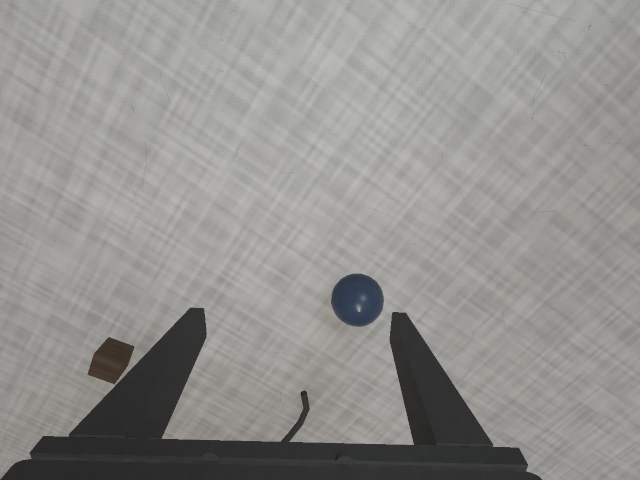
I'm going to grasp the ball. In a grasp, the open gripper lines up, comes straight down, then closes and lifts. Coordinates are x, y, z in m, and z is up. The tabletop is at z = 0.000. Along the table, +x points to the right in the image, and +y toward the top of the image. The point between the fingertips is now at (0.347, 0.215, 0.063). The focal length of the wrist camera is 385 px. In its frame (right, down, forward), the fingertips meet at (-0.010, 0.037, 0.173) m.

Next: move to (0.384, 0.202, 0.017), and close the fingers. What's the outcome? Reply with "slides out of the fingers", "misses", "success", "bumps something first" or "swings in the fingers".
success

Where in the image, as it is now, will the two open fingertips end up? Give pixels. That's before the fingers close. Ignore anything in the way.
(296, 296) and (441, 299)

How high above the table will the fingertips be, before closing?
0.017 m

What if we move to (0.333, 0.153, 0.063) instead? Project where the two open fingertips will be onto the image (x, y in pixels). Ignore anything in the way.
(192, 425) and (356, 429)

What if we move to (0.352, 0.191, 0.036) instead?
(234, 331) and (389, 334)
